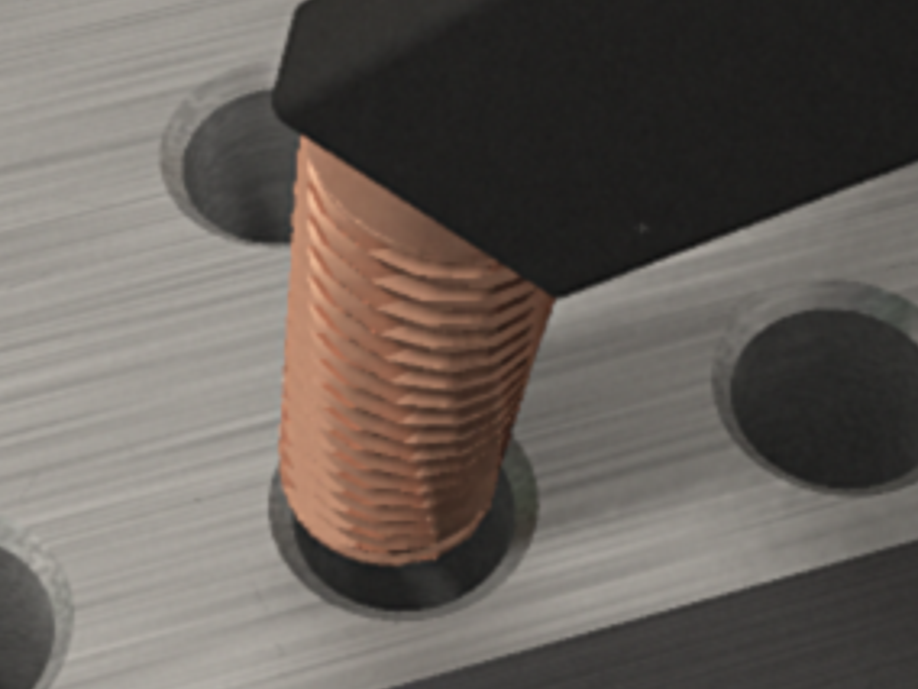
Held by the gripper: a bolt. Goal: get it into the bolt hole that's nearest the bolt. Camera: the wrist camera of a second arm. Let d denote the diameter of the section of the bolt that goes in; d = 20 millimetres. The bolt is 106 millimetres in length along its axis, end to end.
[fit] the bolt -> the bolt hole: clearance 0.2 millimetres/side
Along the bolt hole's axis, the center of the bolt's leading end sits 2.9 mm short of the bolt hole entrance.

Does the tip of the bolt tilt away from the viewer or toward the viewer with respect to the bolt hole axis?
away

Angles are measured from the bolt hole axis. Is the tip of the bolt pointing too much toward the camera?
No

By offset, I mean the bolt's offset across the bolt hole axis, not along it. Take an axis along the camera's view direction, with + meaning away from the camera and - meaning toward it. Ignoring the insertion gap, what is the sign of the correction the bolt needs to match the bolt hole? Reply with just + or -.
-

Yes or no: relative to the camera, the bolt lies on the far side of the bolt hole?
Yes

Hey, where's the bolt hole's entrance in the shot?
(403, 501)

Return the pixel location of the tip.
(387, 466)

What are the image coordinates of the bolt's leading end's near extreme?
(389, 560)

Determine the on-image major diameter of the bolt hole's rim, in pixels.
225 px

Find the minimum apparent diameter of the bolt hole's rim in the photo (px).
193 px

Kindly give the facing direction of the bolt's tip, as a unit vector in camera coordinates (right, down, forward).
[-0.12, 0.39, 0.91]

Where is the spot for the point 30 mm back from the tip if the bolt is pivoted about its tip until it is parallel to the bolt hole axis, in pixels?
(376, 260)

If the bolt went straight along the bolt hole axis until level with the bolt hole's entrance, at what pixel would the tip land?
(388, 482)

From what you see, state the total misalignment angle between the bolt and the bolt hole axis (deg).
10°
